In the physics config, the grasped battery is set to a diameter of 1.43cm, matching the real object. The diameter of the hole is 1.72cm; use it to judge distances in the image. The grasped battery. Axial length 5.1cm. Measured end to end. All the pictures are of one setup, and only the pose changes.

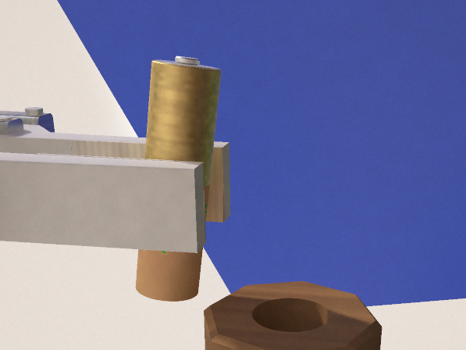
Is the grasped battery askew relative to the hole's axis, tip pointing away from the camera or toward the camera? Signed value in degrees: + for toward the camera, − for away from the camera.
3
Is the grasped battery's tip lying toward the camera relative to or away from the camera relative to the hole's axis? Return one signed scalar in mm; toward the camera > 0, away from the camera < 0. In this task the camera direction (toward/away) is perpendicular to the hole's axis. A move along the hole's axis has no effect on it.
-9.9
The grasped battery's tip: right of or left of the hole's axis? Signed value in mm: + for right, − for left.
-27.7
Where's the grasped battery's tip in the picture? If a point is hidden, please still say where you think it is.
(167, 290)
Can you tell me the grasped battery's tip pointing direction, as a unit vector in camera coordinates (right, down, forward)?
[-0.13, 0.94, 0.33]

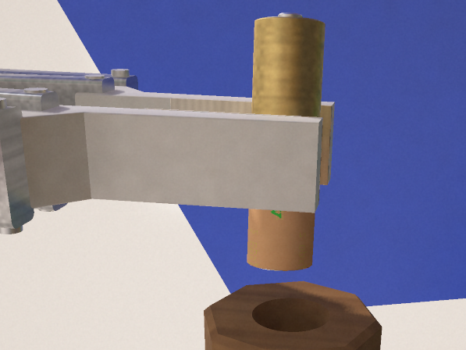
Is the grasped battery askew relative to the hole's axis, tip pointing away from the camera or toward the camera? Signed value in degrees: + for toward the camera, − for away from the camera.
9
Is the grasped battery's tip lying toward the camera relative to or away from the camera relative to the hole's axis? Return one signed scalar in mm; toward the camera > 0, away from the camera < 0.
-3.4
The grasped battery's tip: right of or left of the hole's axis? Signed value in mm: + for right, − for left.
-2.7
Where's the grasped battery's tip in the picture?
(279, 264)
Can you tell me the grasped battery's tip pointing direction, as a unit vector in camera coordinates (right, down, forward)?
[-0.04, 0.97, 0.24]

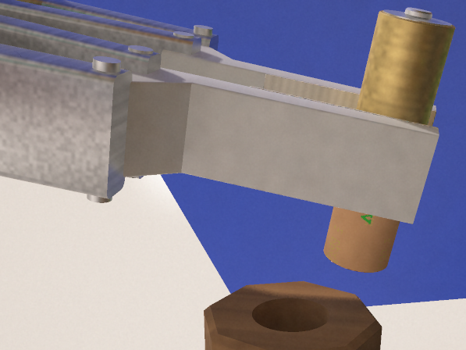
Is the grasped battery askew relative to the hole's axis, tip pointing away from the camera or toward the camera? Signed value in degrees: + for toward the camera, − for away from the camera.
-5
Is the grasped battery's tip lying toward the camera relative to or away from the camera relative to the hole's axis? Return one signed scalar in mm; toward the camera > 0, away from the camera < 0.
-5.1
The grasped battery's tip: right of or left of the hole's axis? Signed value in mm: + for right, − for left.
13.5
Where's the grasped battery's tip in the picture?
(355, 258)
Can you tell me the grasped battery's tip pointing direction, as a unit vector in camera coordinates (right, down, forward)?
[-0.17, 0.87, 0.46]

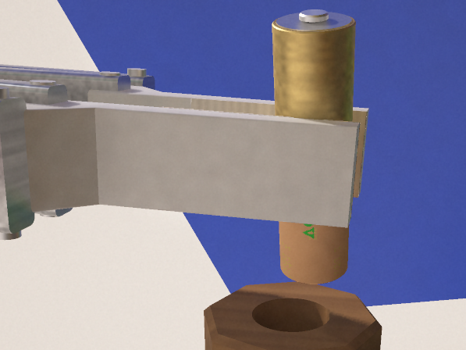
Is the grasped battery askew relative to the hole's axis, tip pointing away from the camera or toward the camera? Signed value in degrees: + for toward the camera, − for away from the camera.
-12
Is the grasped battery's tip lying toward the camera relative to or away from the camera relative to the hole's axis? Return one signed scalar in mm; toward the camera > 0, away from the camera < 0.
0.4
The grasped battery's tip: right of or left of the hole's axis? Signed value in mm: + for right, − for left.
4.7
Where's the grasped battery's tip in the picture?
(314, 266)
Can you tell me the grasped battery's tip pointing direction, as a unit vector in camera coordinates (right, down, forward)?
[0.04, 0.83, 0.56]

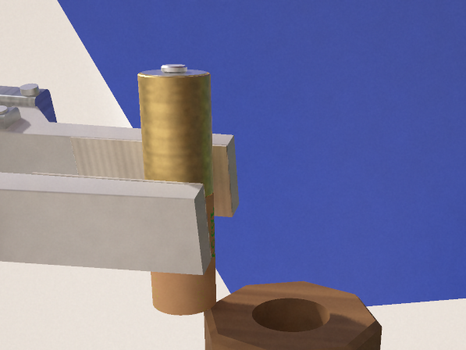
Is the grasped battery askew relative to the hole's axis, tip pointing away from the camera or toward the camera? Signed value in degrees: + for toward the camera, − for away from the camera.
0
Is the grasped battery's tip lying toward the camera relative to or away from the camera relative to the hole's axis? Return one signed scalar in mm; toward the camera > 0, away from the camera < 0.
-6.0
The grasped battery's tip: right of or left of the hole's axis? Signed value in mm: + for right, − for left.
-23.6
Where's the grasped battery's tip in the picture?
(184, 302)
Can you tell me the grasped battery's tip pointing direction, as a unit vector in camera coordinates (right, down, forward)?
[-0.01, 0.92, 0.39]
